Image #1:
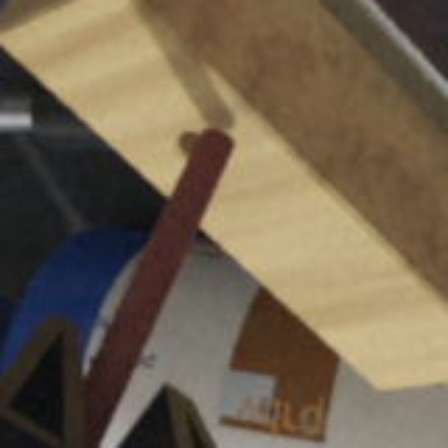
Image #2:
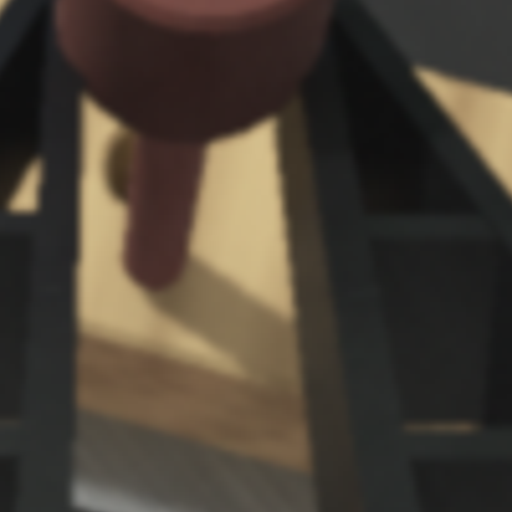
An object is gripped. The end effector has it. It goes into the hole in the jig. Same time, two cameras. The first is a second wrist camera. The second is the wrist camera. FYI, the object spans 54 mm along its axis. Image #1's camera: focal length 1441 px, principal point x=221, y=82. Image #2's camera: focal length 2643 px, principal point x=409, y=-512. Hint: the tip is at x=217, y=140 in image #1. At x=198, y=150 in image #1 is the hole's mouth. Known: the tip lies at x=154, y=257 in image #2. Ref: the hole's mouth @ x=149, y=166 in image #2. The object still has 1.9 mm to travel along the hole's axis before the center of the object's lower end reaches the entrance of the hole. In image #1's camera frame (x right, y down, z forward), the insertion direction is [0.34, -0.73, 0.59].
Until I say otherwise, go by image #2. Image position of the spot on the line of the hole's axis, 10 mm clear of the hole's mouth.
x=156, y=111
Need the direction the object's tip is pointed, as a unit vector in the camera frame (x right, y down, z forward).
[-0.13, 0.54, 0.83]
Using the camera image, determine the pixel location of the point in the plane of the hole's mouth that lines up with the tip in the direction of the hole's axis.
x=153, y=266
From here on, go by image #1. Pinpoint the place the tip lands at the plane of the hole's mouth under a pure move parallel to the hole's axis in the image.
x=223, y=126
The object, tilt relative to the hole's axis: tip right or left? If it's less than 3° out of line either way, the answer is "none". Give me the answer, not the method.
none
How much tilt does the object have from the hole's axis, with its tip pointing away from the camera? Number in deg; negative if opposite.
0
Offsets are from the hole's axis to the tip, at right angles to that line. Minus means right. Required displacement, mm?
1 mm
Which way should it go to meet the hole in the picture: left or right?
Left
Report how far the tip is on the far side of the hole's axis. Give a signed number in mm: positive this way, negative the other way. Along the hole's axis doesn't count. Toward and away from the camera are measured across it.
-6
